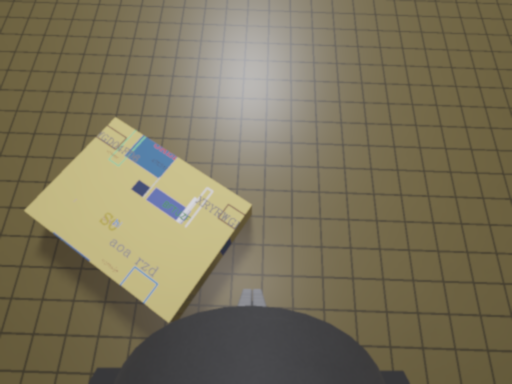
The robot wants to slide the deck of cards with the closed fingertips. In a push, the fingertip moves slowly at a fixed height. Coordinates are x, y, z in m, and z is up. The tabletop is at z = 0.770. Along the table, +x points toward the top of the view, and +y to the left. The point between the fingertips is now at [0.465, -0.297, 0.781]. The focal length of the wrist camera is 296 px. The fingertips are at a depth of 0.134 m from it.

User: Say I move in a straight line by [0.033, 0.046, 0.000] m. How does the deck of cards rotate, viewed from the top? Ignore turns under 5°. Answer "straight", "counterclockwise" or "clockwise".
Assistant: straight

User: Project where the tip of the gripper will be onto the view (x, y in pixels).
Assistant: [159, 223]
